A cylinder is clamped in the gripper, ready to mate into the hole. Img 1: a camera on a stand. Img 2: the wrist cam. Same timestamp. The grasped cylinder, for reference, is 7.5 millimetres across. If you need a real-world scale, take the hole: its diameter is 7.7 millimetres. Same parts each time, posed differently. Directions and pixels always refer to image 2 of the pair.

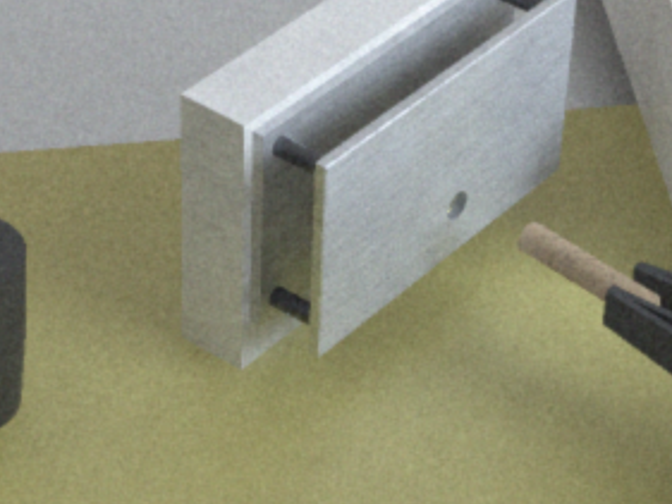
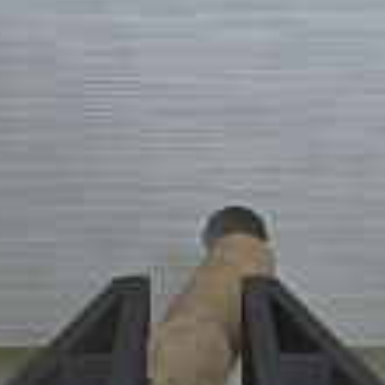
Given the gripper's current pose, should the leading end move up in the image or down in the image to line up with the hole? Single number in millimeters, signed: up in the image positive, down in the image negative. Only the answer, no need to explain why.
-2
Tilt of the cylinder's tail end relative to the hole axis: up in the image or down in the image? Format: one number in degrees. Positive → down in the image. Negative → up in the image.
-2
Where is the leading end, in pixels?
[240, 267]
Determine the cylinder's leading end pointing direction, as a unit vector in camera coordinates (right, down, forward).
[0.14, -0.17, 0.97]
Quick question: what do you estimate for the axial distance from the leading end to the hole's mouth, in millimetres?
21 mm

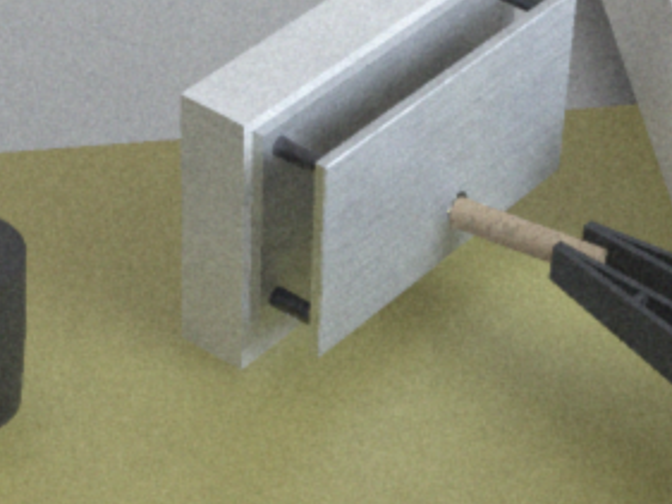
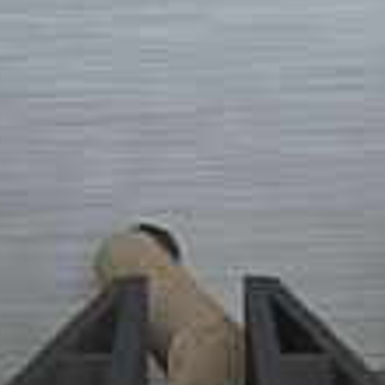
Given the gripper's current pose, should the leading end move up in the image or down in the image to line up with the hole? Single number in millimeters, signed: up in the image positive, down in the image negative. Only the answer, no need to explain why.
0
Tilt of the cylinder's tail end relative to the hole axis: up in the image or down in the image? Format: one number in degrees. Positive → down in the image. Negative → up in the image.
-1
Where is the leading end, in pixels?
[129, 263]
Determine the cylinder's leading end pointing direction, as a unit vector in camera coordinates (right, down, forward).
[-0.23, -0.19, 0.96]
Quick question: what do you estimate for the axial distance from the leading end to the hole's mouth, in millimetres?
1 mm

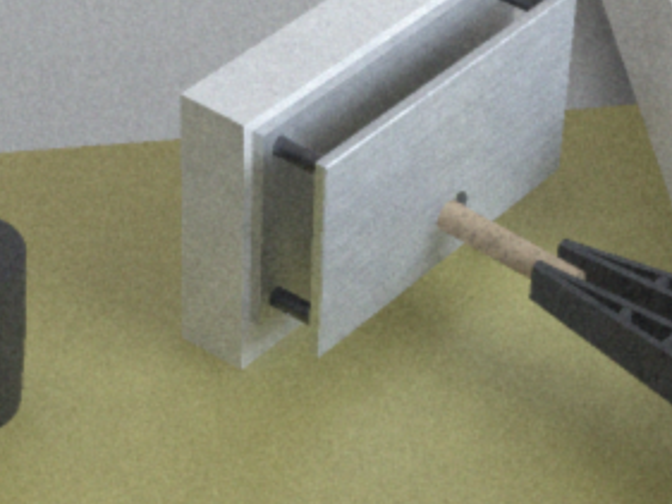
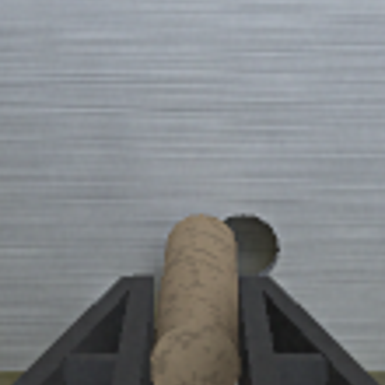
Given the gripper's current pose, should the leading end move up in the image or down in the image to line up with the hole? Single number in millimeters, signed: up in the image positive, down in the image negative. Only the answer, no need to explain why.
0
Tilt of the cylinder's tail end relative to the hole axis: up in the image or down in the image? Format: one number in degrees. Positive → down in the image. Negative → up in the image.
2
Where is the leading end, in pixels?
[201, 248]
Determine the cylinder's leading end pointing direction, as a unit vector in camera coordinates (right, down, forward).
[0.02, -0.24, 0.97]
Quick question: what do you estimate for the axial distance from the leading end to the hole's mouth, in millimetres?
0 mm

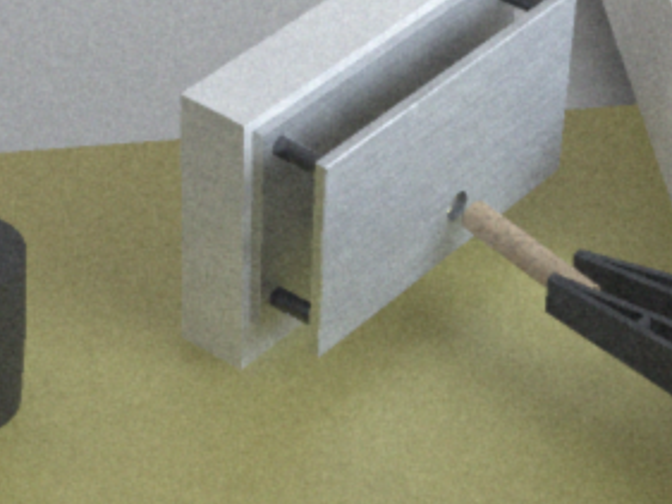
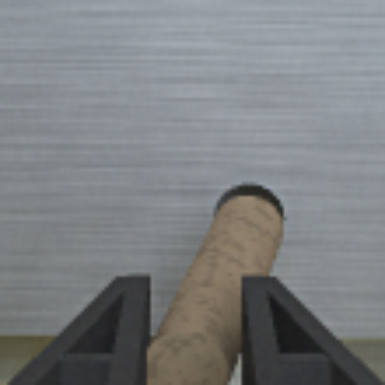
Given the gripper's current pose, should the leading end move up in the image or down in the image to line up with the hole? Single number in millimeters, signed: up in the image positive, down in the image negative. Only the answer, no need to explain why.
0
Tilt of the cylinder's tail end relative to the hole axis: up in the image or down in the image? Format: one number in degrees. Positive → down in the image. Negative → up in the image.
5
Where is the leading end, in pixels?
[248, 229]
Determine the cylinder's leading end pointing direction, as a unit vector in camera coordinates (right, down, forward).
[0.17, -0.31, 0.93]
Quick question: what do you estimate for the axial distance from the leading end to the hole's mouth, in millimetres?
5 mm

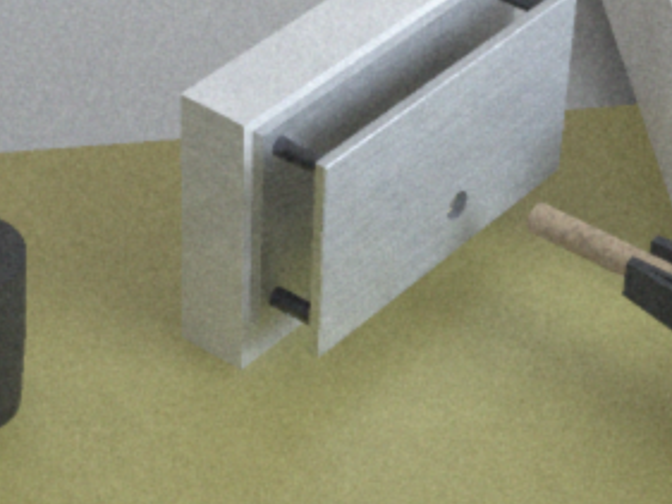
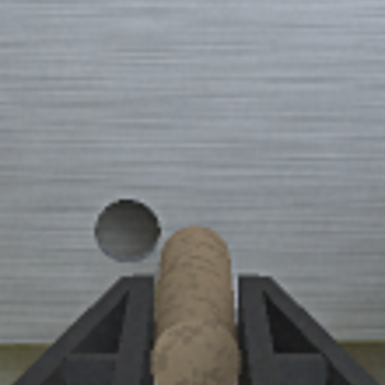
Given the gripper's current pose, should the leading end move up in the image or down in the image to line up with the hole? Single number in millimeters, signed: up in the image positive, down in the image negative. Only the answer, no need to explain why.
-1
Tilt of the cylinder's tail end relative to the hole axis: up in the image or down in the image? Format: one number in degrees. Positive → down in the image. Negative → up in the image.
-1
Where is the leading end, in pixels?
[195, 260]
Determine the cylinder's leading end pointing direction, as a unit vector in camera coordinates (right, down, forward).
[0.00, -0.20, 0.98]
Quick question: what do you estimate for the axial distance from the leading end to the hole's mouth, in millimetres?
17 mm

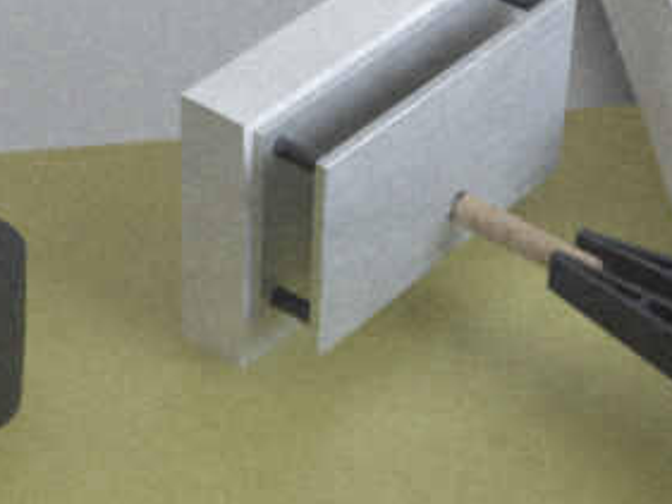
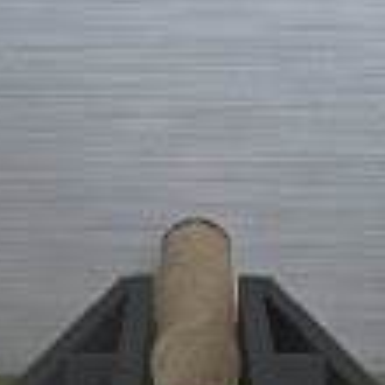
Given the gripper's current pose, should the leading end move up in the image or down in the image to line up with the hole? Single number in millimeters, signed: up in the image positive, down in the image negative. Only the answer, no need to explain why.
0
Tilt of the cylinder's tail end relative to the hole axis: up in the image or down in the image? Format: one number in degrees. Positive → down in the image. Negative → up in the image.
0
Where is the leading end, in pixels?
[195, 256]
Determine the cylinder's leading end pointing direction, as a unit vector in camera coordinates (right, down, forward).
[0.00, -0.21, 0.98]
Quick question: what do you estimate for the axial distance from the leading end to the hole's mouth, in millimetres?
2 mm
